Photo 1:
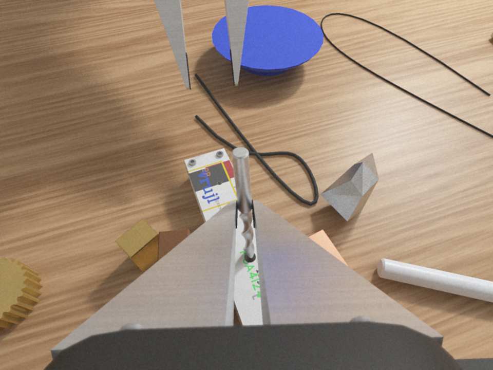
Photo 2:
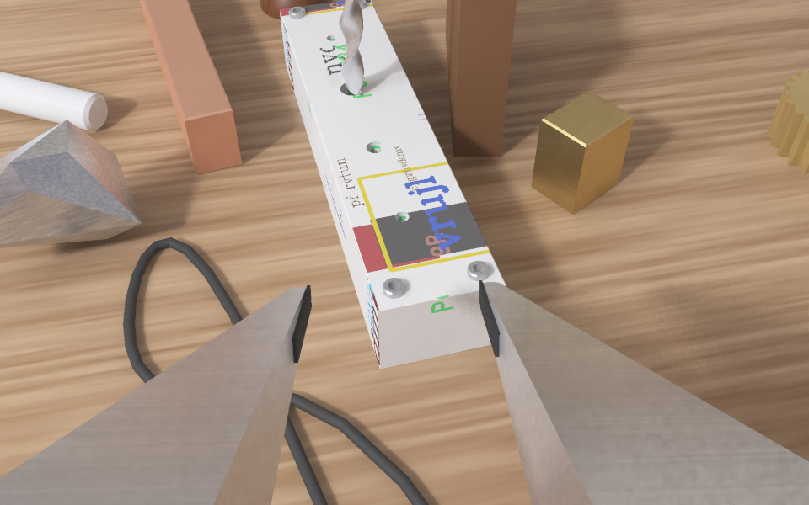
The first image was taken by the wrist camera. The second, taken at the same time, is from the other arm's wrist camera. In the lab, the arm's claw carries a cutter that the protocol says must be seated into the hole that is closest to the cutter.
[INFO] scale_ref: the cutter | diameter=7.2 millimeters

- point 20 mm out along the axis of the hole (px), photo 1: [250, 244]
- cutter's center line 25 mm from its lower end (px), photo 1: [247, 232]
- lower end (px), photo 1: [249, 253]
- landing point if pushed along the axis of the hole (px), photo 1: [249, 254]
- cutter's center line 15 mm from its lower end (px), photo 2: [351, 49]
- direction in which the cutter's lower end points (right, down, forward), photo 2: [-0.03, 0.61, 0.79]
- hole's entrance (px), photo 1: [250, 256]
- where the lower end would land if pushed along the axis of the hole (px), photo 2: [352, 91]
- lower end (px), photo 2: [352, 87]
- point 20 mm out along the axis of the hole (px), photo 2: [349, 33]
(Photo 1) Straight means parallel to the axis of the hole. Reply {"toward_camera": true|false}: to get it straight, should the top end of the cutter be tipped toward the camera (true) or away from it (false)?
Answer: {"toward_camera": true}
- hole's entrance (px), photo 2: [352, 88]
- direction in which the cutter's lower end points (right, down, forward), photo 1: [0.04, 0.63, 0.77]
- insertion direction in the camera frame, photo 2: [0.00, 0.69, 0.72]
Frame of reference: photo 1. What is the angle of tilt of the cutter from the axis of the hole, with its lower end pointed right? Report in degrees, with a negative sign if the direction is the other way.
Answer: 2
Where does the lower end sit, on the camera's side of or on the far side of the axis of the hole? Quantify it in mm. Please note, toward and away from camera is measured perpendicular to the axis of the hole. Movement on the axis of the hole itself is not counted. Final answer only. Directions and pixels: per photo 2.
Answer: 1.8 mm to the camera's side
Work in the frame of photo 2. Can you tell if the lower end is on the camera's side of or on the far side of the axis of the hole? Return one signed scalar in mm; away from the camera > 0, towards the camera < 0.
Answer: -1.8
